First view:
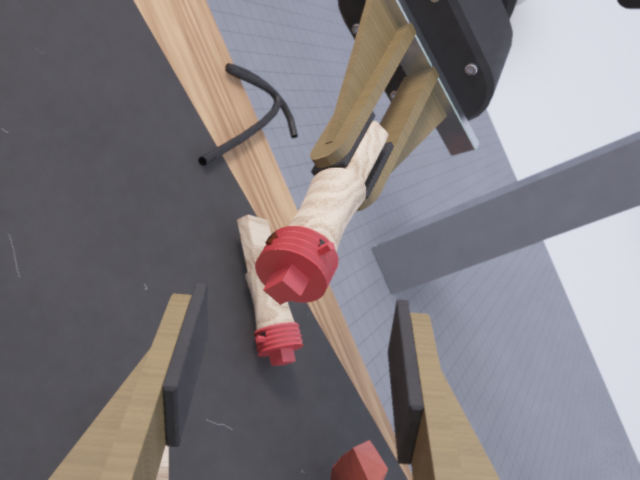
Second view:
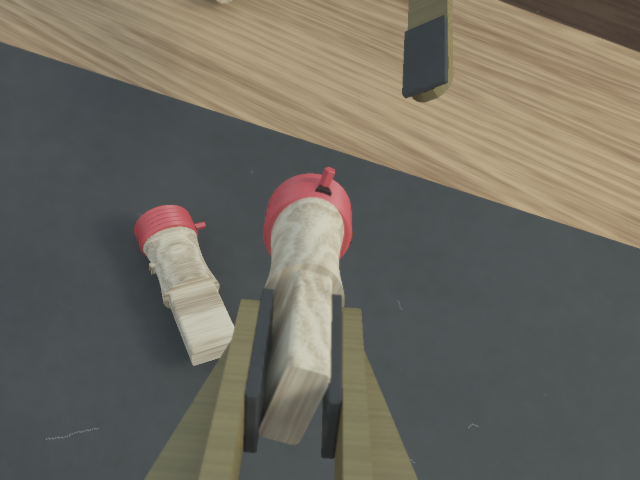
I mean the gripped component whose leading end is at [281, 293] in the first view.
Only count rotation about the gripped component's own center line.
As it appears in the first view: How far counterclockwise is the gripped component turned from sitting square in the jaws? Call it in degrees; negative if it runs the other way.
15

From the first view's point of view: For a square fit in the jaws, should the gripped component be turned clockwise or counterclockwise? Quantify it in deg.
15 degrees clockwise
